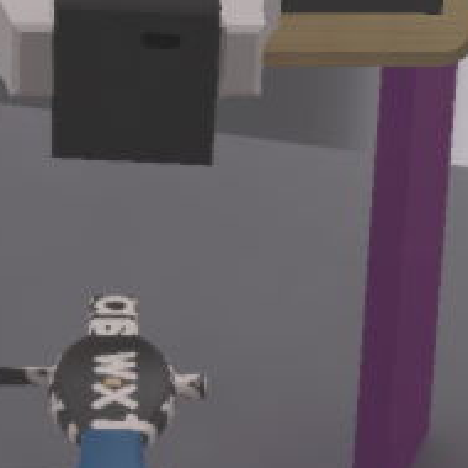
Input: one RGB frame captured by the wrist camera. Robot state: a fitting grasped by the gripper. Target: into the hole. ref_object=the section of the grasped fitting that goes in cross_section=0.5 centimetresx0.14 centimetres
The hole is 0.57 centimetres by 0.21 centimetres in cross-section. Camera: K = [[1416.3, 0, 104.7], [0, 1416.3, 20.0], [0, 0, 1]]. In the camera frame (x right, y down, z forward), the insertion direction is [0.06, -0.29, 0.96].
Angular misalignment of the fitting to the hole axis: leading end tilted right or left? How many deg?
left, 3 degrees
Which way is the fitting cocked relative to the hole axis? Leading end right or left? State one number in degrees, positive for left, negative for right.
3
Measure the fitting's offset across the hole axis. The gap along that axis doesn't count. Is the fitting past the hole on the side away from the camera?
Yes
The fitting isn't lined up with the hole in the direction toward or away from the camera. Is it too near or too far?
Too far
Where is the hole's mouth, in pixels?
(160, 41)
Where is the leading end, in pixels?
(113, 301)
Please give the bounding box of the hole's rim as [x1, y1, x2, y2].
[140, 33, 181, 49]
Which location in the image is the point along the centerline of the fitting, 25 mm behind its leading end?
(112, 439)
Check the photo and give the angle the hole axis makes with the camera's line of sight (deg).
18 degrees
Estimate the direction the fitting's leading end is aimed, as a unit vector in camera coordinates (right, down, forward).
[0.01, -0.31, 0.95]
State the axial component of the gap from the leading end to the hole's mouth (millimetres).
50.2 mm
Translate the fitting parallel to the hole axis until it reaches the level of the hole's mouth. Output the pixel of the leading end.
(132, 130)
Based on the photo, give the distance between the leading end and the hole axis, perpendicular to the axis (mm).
13.7 mm
